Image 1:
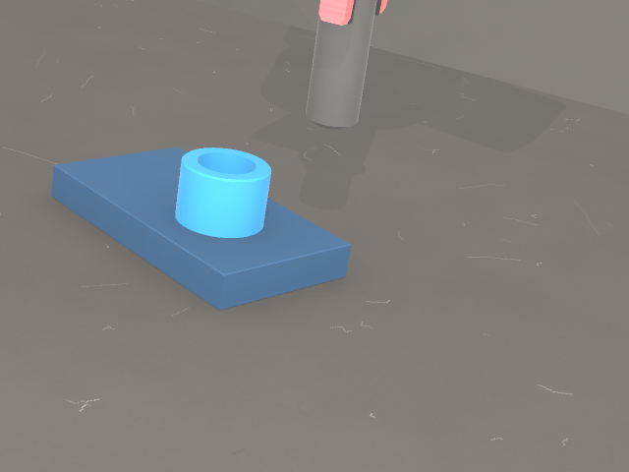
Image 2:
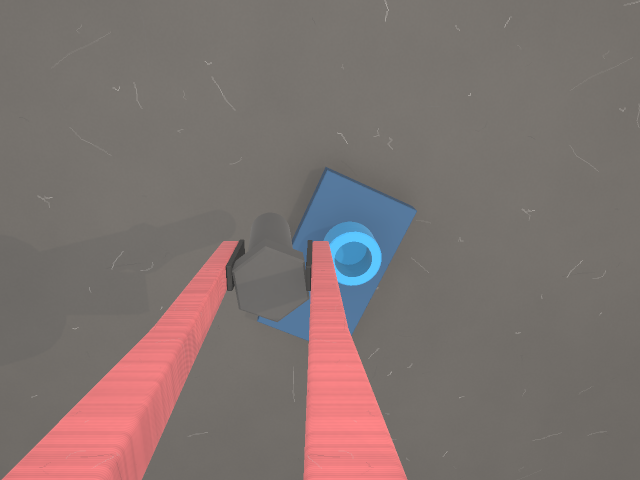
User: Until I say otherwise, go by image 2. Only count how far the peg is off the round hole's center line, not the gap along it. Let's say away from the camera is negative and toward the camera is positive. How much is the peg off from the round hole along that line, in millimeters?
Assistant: +15.2 mm
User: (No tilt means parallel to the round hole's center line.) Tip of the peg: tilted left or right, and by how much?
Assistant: Left by 3°
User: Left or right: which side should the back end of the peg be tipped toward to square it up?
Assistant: Left
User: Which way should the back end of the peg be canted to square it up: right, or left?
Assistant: It should be canted left.
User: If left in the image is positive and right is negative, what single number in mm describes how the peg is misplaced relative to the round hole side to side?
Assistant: +25.1 mm
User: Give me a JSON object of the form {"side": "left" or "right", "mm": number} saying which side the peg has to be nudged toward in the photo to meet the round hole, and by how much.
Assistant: {"side": "right", "mm": 25.1}
